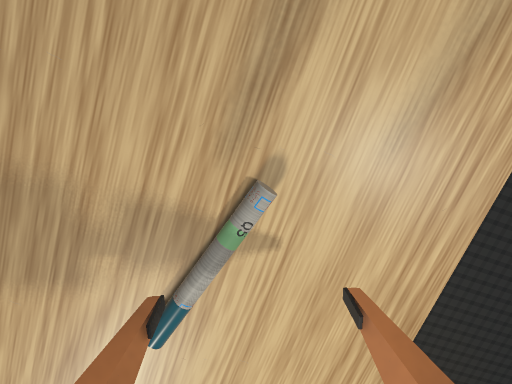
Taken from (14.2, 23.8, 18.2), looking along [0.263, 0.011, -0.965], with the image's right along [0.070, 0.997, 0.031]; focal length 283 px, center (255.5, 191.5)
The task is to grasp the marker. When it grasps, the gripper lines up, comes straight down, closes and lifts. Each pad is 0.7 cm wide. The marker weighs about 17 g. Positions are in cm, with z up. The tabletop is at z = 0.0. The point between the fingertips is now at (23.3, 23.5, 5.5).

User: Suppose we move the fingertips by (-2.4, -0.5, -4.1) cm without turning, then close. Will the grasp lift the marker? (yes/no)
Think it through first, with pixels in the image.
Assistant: Open fingertips: (169, 227) and (314, 221)
Their height above the table: 1.4 cm
Way in: clear.
The fingers overlap it by 0.2 cm from their tips.
They meet a corner or a slope.
That's too steep for friction to hold.
Answer: no

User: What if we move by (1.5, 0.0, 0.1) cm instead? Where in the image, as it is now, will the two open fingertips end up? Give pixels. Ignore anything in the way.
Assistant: (168, 327) and (343, 319)

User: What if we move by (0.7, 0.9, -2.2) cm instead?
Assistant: (192, 285) and (346, 279)
